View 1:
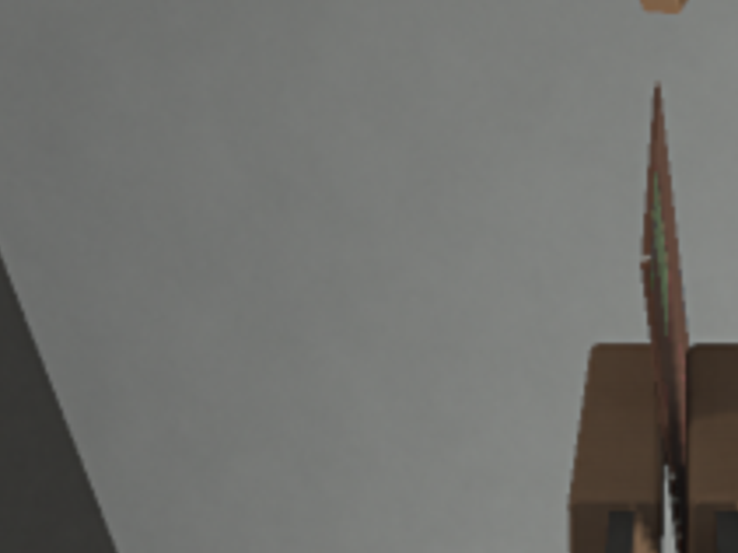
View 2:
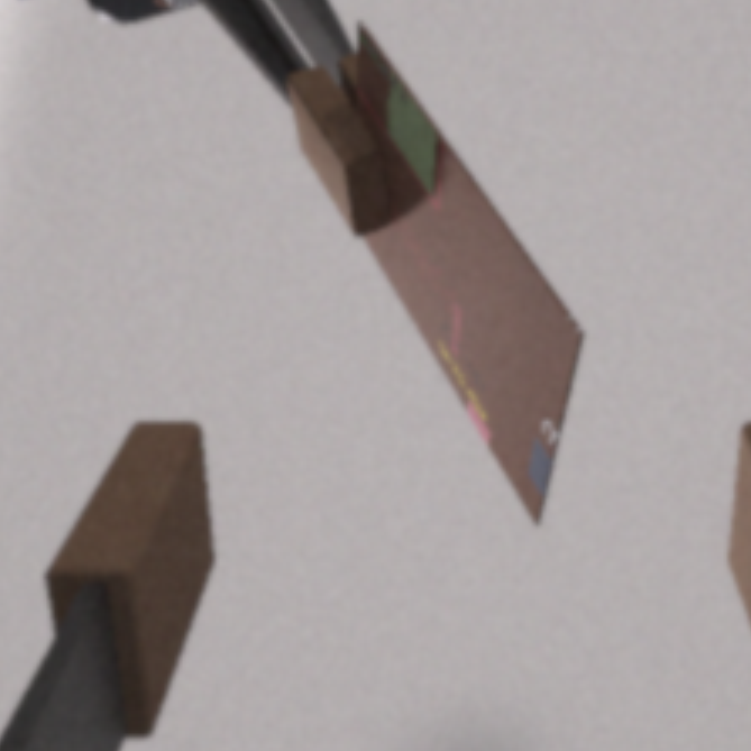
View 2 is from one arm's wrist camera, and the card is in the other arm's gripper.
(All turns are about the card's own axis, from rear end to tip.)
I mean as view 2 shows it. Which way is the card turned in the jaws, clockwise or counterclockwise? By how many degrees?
6 deg clockwise
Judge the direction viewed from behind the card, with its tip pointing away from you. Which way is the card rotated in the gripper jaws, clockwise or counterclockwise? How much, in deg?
6 deg counterclockwise
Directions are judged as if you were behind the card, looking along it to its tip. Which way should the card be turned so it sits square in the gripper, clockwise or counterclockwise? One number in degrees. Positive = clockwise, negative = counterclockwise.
+6
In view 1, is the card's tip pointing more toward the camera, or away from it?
Away
